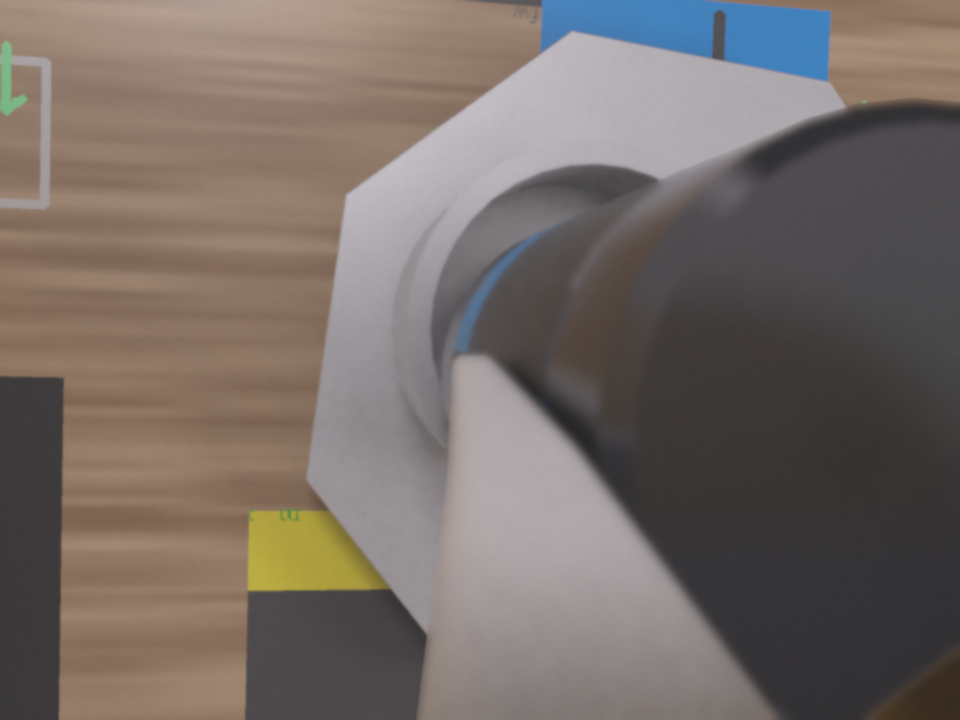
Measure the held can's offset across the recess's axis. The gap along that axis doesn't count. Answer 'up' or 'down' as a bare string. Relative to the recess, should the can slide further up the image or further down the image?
up

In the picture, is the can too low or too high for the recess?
It's too low in the picture.

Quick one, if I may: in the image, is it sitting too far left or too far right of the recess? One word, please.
left

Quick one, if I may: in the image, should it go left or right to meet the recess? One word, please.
right

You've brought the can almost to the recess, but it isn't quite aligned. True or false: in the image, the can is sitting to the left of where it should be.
True
